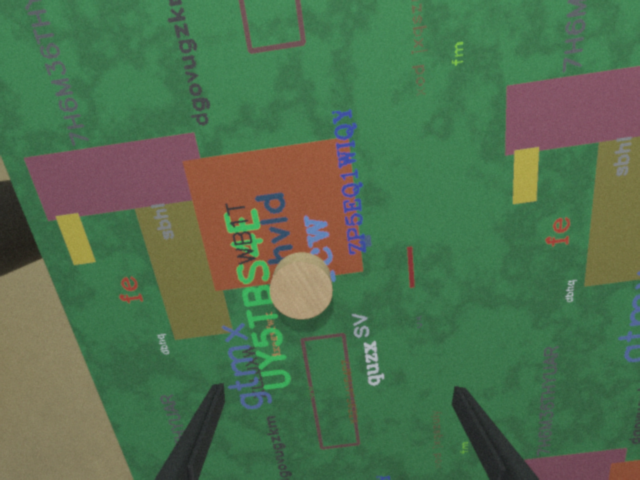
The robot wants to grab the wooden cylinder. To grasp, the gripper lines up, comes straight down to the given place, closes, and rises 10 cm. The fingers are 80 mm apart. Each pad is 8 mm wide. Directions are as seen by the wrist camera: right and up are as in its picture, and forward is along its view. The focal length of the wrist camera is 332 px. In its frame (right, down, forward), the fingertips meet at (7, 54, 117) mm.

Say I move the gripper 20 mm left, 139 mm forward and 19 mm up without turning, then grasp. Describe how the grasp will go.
It's held firmly, and lifts cleanly.
